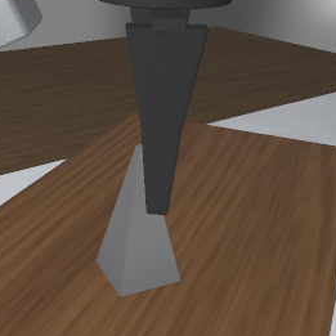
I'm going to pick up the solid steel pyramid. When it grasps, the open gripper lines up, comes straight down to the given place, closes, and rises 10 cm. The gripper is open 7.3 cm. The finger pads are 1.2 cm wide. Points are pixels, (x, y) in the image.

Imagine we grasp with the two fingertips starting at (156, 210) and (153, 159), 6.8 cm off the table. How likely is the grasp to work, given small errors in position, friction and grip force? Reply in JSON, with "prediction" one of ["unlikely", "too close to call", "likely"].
{"prediction": "too close to call"}
